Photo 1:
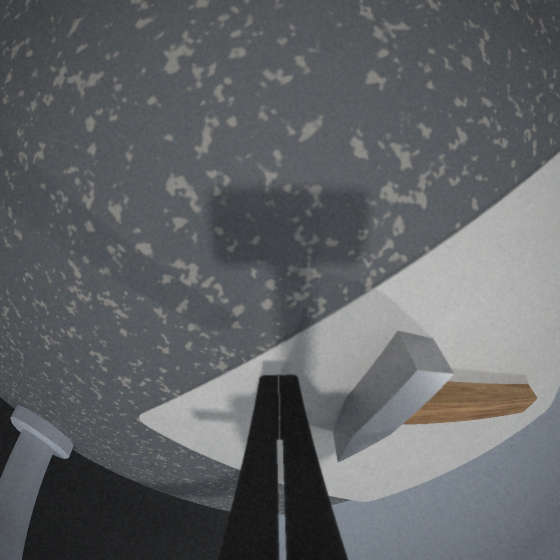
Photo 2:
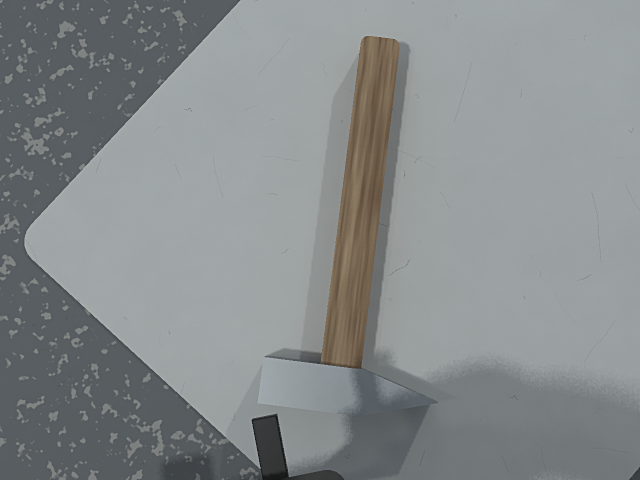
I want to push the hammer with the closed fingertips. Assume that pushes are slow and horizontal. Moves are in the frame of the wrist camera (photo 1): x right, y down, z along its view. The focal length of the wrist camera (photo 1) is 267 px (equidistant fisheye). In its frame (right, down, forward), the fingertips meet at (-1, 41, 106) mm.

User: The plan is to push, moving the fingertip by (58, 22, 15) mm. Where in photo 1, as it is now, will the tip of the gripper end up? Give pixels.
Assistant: (389, 401)

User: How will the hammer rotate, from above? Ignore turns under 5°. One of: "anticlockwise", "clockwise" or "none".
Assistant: none
